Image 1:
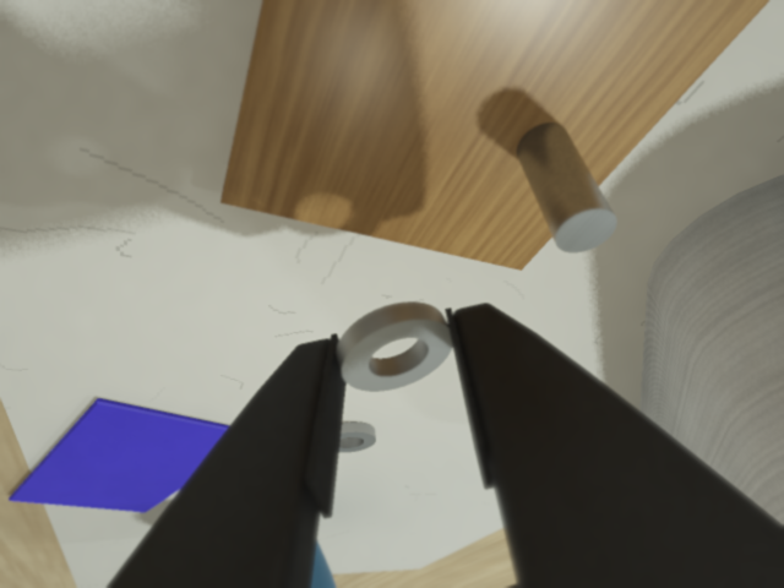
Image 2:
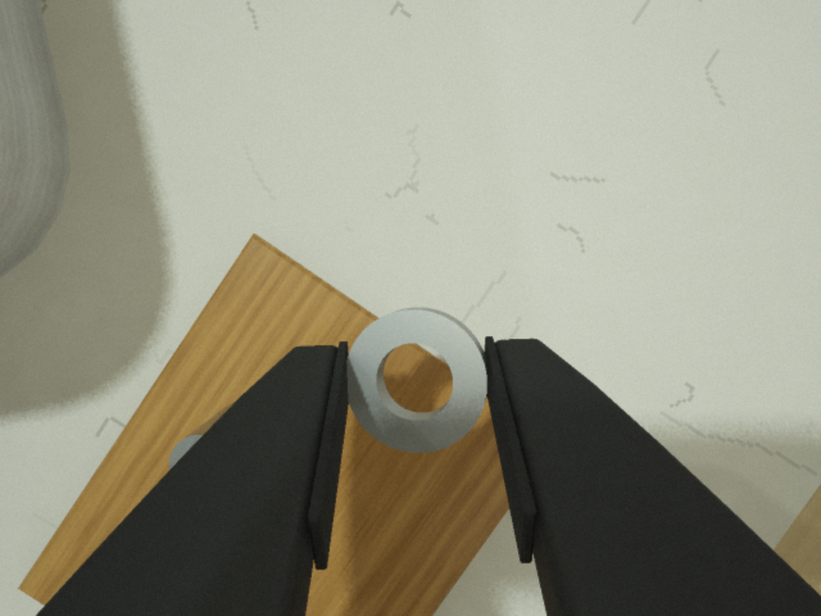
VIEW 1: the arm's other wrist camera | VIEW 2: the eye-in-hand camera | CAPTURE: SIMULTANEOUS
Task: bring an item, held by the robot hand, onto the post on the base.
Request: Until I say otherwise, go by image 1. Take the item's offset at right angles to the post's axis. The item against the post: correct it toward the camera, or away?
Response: toward the camera

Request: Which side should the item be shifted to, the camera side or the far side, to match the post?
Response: The camera side, 9.7 mm.

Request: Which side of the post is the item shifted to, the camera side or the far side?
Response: The far side, 9.7 mm.

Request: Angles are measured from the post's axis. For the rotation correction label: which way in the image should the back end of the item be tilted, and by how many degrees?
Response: Left, 11.4°

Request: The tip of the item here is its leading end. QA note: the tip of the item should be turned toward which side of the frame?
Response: Right

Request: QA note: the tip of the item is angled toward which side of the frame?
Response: Left

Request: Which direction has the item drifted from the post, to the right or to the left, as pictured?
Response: It has drifted to the left.

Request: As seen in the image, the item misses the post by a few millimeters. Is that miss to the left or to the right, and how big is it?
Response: To the left, 33.6 mm
